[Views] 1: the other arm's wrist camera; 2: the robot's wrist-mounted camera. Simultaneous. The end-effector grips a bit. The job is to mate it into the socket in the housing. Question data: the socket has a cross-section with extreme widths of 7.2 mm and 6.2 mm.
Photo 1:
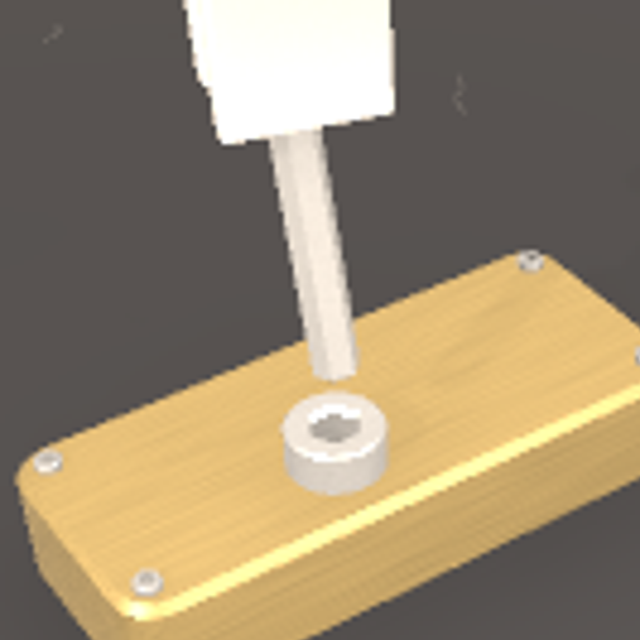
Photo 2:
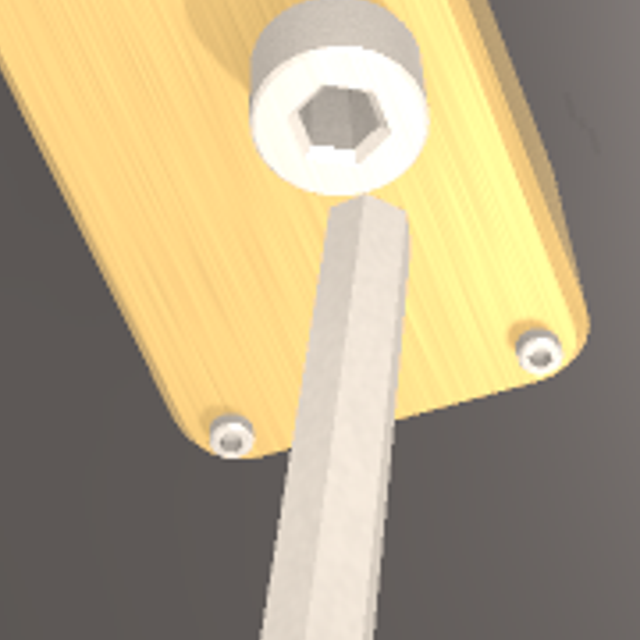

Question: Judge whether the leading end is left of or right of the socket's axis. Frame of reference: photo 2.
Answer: Right

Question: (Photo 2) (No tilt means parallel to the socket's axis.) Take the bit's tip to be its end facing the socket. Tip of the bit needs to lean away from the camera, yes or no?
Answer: Yes

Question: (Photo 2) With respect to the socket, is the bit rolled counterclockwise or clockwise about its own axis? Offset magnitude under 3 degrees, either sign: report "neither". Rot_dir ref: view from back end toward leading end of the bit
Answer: Clockwise

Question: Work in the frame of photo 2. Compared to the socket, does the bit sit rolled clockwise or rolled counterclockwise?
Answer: Clockwise

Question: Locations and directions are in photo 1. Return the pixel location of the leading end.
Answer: [337, 371]

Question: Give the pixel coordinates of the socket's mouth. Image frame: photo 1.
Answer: [334, 423]

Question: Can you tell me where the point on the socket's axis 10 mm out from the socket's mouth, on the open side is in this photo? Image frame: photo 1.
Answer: [331, 368]

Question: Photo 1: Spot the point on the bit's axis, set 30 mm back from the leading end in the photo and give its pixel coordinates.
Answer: [300, 166]

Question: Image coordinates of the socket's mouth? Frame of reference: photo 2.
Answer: [339, 125]

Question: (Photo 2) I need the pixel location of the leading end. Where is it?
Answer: [371, 222]

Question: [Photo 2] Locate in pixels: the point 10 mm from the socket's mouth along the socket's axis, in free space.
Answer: [345, 218]

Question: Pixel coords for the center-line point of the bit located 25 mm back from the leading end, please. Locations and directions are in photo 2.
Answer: [327, 559]

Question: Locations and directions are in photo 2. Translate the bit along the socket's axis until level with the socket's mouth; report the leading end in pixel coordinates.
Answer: [362, 121]

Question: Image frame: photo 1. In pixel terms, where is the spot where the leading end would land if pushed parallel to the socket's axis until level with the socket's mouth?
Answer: [340, 431]

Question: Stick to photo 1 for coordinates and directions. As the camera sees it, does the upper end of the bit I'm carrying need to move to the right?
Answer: Yes
